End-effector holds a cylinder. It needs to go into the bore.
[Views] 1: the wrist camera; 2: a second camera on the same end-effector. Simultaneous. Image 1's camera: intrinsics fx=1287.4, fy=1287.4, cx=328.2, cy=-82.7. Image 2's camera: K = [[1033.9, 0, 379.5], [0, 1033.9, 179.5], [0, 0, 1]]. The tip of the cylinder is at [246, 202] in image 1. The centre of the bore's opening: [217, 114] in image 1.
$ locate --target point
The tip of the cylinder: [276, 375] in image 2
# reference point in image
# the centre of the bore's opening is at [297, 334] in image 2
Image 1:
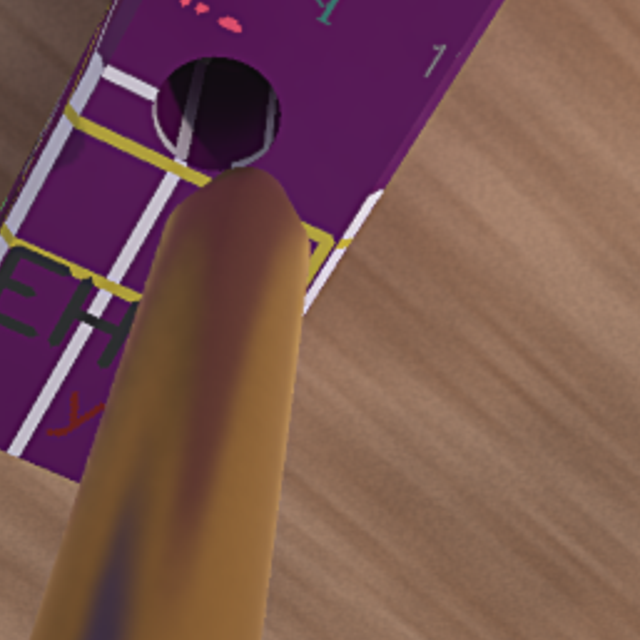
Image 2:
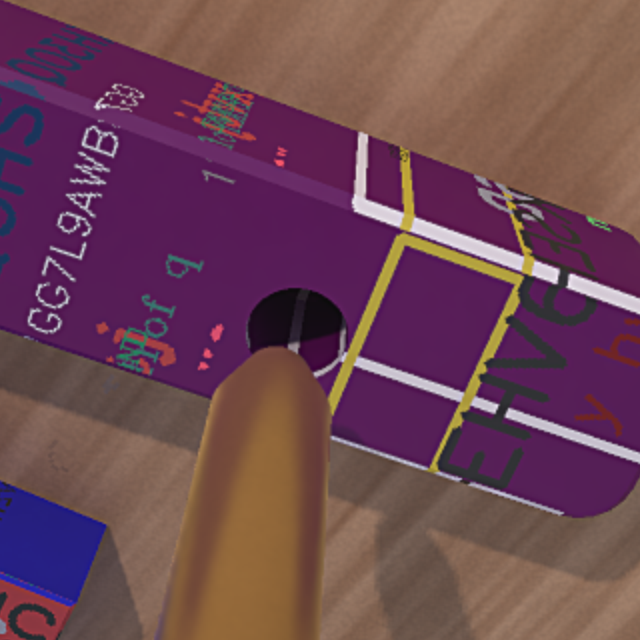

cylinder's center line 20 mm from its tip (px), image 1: [211, 356]
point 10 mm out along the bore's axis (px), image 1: [207, 167]
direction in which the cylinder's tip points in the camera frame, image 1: [0.06, -0.33, 0.94]
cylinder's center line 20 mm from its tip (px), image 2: [257, 504]
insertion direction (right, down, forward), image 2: [0.00, -0.32, 0.95]
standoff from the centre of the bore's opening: 16.3 mm
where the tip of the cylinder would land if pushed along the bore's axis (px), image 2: [289, 306]
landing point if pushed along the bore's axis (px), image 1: [256, 112]

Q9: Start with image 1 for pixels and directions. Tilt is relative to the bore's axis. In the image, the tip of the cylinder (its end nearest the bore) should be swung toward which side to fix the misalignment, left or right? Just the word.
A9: left

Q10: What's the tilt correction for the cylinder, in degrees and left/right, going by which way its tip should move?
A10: 3° left

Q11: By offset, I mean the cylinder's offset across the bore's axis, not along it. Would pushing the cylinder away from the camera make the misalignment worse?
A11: No

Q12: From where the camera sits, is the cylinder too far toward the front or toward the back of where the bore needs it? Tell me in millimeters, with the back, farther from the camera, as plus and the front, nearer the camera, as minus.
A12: -0.9 mm

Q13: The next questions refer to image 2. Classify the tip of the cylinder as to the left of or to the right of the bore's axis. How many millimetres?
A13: 1.5 mm left

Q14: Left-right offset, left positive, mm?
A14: 1.5 mm
